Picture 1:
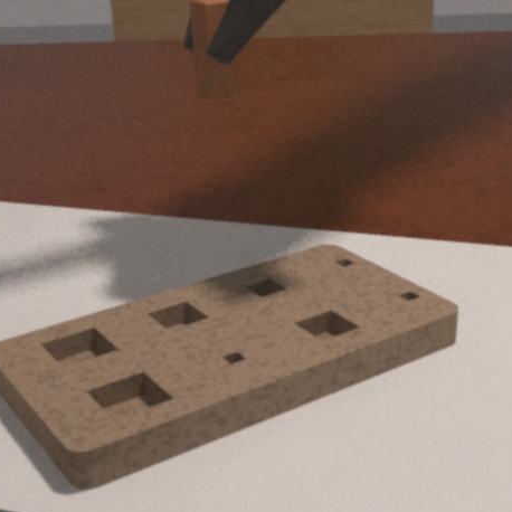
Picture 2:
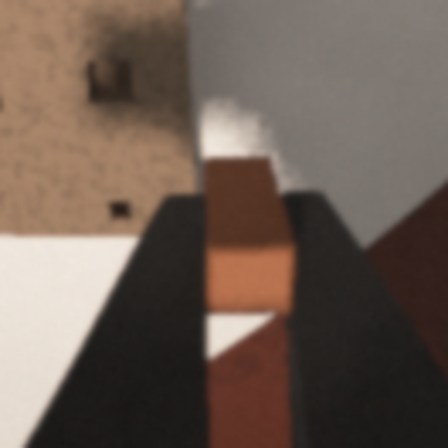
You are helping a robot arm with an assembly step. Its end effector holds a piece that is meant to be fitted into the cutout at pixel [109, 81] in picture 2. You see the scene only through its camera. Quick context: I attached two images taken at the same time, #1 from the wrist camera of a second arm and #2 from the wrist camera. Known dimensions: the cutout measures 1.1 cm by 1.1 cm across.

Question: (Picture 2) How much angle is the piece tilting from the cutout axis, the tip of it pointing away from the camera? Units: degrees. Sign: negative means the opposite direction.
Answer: 0.0

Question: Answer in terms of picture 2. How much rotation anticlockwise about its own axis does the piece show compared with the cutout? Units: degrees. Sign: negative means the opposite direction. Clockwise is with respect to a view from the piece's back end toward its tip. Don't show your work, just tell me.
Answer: -2.9

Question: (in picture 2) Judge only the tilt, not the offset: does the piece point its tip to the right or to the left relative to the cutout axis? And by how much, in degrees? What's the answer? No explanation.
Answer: 0.0 deg

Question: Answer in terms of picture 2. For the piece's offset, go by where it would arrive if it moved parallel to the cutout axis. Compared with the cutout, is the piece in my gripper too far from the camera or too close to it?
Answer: It's too close to the camera.

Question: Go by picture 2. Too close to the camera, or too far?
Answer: Too close.
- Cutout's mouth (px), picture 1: (265, 287)
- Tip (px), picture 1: (217, 97)
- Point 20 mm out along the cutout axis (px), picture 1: (264, 235)
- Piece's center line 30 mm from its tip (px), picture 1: (212, 5)
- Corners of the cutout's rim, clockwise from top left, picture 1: (244, 286), (269, 278), (287, 289), (261, 297)
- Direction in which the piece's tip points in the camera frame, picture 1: [0.03, 0.88, 0.48]
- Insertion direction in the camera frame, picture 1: [0.03, 0.88, 0.48]
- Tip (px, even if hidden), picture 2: (236, 184)
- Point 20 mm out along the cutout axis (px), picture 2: (100, 107)
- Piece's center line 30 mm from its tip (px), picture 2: (249, 276)
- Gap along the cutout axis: 62 mm
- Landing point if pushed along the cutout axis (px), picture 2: (221, 78)
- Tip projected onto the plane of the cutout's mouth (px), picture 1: (226, 262)

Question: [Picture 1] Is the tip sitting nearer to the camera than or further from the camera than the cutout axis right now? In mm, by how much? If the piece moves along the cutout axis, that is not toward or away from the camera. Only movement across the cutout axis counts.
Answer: Further, 23 mm

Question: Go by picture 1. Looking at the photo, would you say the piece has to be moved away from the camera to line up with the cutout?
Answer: No
